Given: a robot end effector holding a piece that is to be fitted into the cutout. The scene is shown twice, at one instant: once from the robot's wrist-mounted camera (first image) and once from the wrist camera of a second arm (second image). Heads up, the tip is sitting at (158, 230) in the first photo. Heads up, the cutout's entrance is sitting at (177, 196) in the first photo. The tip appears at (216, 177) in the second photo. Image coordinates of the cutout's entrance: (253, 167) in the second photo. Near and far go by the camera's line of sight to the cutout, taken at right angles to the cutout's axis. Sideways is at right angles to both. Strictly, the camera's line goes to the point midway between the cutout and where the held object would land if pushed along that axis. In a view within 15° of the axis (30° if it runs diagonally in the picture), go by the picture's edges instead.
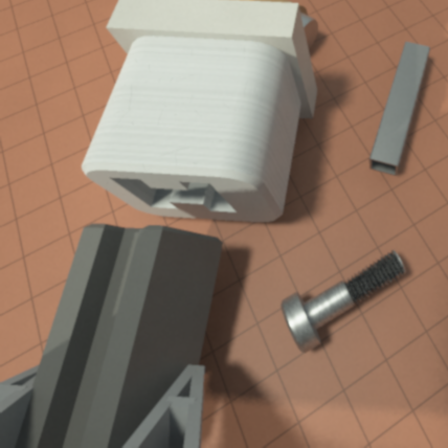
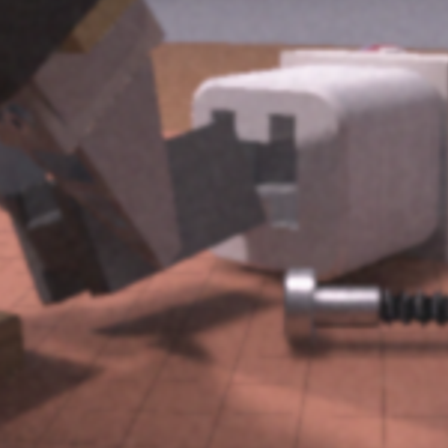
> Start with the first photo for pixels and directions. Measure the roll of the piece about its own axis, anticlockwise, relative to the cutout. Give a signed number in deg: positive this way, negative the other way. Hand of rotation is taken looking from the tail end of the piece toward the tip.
+17.5
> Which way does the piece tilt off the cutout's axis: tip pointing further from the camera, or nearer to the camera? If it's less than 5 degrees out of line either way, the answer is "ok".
nearer
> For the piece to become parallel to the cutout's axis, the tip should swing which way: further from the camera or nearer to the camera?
further
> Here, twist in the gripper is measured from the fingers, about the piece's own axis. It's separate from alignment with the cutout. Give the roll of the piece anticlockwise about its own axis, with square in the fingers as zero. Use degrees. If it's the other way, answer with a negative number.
+17.5
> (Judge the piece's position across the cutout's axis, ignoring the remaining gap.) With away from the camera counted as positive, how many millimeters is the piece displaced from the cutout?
2.6 mm
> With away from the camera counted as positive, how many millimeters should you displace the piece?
-2.6 mm
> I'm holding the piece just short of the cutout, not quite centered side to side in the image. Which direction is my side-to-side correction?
Rightward.
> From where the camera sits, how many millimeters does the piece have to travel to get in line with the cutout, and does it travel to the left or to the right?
2.4 mm, to the right
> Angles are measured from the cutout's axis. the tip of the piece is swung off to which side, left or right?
left
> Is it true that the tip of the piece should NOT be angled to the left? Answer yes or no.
yes
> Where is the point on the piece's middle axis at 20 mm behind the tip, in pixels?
(137, 313)
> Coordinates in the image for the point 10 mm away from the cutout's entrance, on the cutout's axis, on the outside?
(167, 233)
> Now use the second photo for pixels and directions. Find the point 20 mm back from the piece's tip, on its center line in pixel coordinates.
(153, 203)
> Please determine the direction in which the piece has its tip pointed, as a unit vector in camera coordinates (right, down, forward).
[0.65, -0.29, 0.70]
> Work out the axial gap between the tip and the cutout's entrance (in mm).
9.2 mm
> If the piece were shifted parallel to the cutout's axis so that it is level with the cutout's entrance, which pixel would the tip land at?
(242, 171)
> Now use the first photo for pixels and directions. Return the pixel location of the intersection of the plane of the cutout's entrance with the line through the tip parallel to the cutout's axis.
(168, 197)
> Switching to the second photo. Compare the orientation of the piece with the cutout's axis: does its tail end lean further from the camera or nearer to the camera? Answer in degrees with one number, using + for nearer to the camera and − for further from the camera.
-2.2
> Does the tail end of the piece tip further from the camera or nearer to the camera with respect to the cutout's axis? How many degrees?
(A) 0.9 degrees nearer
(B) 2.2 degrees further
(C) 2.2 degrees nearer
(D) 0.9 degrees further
B
